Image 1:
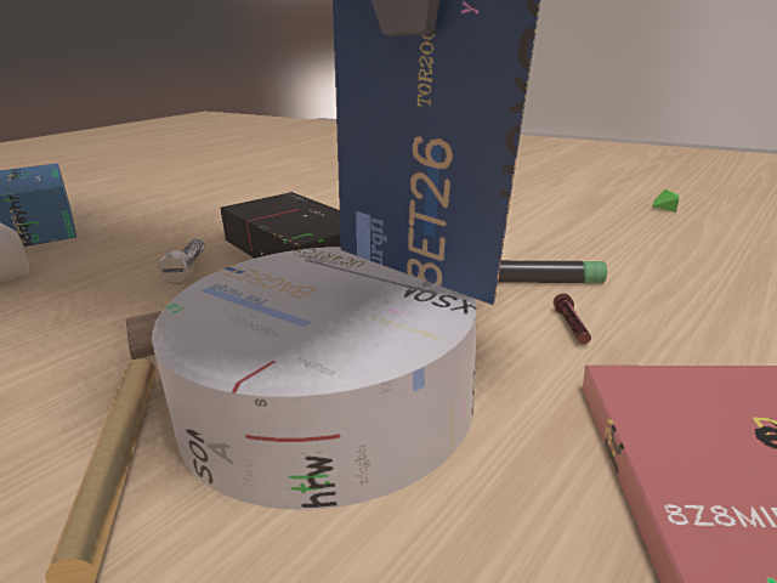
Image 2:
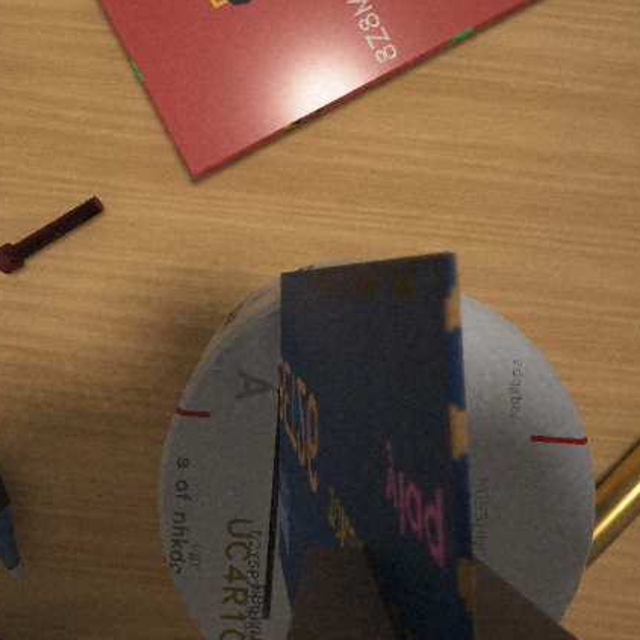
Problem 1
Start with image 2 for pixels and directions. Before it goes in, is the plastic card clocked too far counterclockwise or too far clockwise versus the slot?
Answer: counterclockwise
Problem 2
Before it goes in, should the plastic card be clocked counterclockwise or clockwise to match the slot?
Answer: clockwise
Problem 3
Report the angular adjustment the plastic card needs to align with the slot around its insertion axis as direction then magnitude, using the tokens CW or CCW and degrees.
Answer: CW 3.3
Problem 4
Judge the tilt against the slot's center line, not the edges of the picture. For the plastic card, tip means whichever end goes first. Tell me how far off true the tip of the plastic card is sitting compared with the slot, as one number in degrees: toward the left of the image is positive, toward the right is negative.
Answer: 6.2°
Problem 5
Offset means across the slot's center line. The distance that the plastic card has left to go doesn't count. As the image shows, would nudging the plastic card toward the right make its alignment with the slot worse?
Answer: Yes
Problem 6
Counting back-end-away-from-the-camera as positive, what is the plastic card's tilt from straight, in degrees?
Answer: -8.2 degrees
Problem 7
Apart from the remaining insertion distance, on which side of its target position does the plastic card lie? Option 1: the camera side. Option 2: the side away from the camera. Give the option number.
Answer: 1
